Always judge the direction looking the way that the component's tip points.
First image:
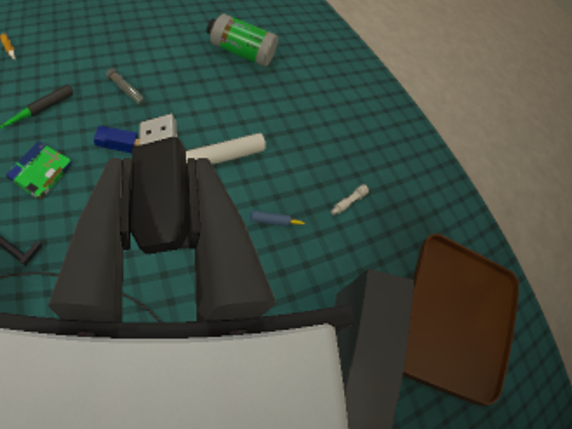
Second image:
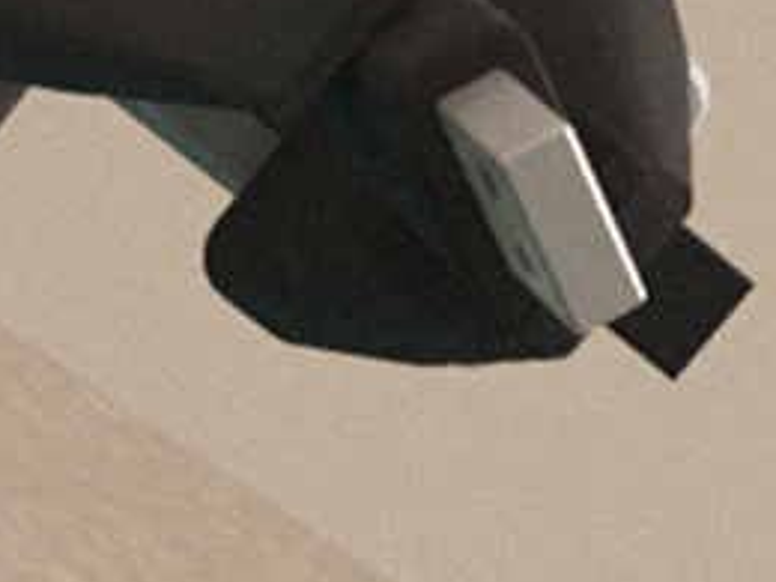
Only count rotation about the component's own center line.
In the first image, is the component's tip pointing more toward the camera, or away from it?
Away
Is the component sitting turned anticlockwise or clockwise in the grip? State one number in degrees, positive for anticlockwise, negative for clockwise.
23
